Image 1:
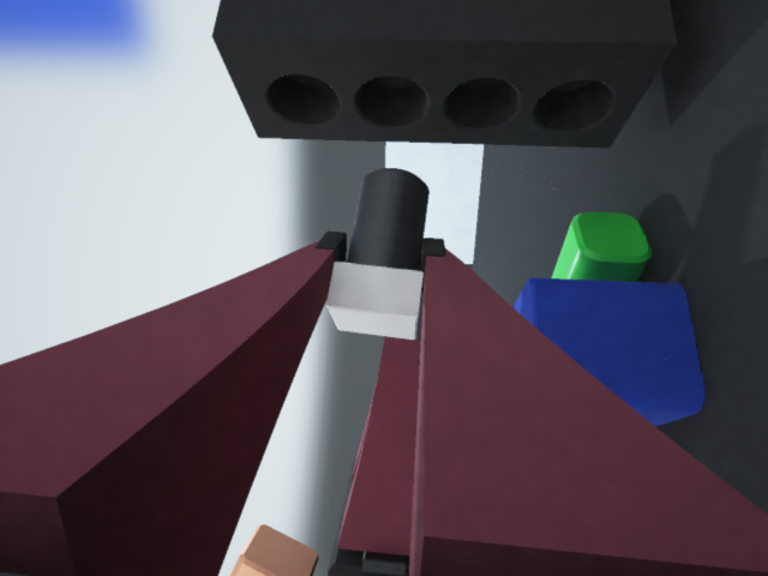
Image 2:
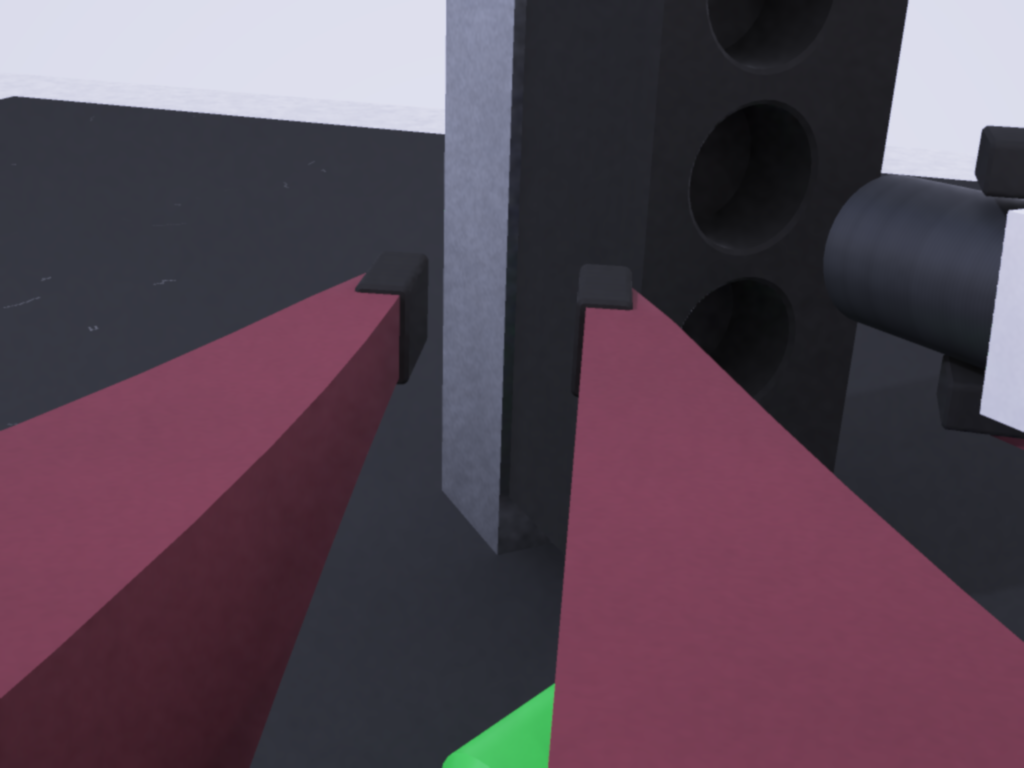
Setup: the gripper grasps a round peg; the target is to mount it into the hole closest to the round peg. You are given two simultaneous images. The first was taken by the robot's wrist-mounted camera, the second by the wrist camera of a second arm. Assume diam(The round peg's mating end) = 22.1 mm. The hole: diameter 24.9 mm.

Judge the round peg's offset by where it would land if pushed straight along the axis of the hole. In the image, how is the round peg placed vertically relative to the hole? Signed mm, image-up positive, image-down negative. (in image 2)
-3.1 mm
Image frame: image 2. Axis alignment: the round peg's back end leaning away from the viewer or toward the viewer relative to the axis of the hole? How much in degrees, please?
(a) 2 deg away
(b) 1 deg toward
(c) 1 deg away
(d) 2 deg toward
d
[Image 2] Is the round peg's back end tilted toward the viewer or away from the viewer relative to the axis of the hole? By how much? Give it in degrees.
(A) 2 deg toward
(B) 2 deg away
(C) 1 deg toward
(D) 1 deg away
A
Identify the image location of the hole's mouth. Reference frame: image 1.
(391, 104)
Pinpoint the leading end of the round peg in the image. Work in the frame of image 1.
(396, 183)
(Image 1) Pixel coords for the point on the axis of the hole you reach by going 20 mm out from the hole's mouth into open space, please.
(388, 154)
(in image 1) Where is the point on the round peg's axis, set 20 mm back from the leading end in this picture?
(387, 239)
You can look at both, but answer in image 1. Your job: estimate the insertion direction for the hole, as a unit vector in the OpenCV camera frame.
[0.06, -0.94, 0.34]
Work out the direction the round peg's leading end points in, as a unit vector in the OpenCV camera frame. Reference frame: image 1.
[0.14, -0.93, 0.33]
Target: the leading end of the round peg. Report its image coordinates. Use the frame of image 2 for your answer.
(874, 247)
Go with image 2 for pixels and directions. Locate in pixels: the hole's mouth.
(754, 179)
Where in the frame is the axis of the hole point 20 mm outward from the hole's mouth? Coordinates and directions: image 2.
(832, 208)
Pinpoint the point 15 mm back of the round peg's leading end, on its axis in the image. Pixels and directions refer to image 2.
(950, 269)
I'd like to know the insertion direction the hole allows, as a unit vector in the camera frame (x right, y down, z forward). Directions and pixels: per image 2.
[-0.42, -0.37, 0.83]
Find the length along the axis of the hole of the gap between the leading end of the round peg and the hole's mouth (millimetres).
30.7
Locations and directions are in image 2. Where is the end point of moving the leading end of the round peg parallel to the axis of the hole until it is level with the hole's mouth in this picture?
(749, 198)
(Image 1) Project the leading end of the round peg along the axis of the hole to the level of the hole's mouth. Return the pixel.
(401, 106)
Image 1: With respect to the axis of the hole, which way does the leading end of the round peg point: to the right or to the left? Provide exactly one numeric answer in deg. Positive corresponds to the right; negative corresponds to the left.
4
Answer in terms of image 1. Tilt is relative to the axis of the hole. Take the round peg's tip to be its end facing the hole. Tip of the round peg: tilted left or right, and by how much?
Right by 4°
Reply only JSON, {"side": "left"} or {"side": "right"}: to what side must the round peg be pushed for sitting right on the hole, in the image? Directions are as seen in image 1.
{"side": "left"}
